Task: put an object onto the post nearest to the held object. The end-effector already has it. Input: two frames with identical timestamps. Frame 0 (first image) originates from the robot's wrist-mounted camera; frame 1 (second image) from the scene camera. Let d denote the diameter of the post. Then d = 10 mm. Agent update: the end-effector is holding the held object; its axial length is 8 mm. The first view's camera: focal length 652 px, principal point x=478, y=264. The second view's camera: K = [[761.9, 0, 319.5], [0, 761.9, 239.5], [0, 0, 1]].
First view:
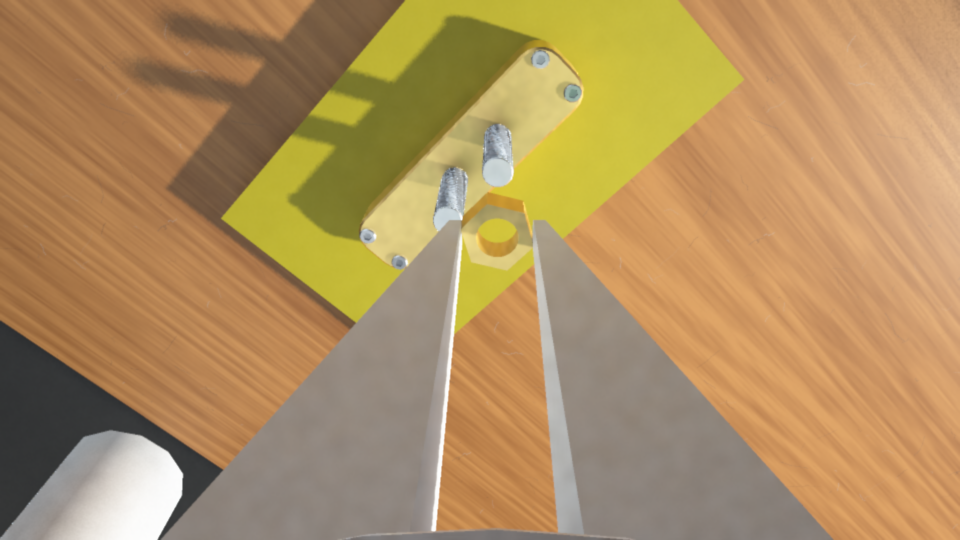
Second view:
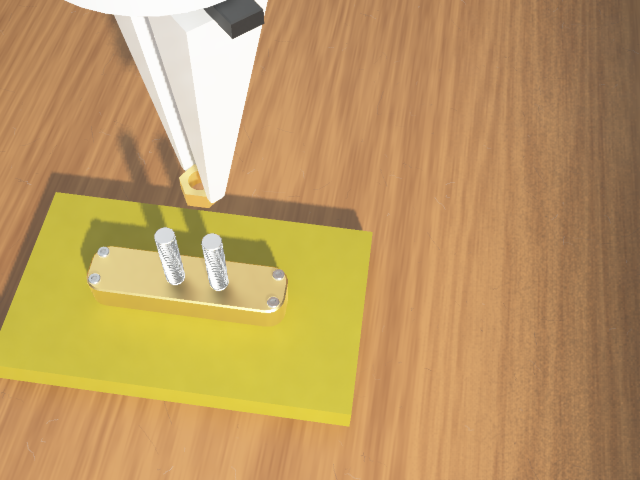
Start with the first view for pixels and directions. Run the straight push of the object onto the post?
Yes. It's lined up and straight, so guide it straight on.
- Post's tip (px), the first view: x=497, y=172
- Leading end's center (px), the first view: x=497, y=224
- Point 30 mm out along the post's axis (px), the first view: x=497, y=209
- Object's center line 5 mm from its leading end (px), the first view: x=497, y=232
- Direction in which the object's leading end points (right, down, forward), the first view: [0.03, -0.45, 0.89]
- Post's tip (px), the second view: x=211, y=241
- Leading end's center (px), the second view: x=202, y=192
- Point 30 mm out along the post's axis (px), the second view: x=205, y=205
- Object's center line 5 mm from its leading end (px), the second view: x=201, y=185
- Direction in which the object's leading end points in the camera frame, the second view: [-0.03, 0.54, 0.84]
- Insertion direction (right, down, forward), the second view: [-0.02, 0.54, 0.84]
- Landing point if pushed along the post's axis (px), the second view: x=211, y=241
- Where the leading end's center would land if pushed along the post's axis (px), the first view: x=497, y=173
